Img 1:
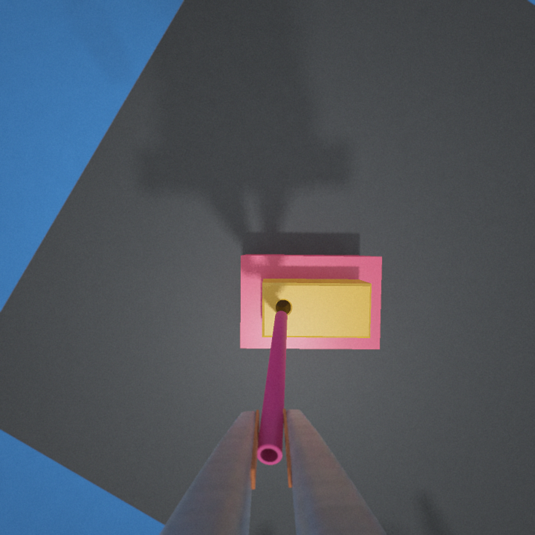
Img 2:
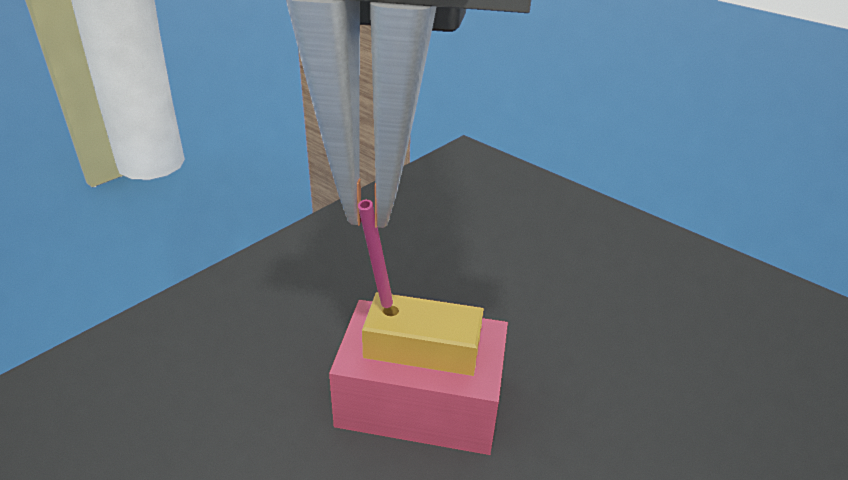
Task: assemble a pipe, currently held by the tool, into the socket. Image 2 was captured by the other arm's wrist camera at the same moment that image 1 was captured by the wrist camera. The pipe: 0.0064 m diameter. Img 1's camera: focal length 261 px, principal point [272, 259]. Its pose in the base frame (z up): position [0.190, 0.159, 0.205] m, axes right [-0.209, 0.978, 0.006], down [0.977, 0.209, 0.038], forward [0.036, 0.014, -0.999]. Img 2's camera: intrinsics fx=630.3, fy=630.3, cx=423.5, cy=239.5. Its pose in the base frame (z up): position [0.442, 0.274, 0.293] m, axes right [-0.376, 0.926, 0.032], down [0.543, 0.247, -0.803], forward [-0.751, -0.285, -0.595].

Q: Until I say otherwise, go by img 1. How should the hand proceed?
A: Tilt the pipe's back end 5° right and 13° up in the image, pivoting on its tip. Move the pipe 1.4 mm right and 2.9 mm up in the image. Then push it straight in.
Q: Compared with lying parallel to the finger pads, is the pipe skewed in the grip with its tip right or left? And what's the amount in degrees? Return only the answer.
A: Right, 5°
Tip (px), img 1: [281, 316]
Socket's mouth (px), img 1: [283, 307]
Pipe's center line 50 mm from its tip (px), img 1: [274, 388]
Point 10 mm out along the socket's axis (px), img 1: [284, 312]
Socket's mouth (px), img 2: [390, 309]
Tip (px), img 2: [386, 302]
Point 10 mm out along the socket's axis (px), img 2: [390, 295]
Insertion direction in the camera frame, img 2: [-0.03, 0.80, 0.60]
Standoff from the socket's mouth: 7.4 mm
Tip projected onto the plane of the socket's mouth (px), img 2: [387, 313]
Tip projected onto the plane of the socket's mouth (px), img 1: [280, 313]
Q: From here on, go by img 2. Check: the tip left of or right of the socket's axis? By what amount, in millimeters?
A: Left, 2.1 mm
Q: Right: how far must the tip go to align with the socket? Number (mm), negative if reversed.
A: +2.1
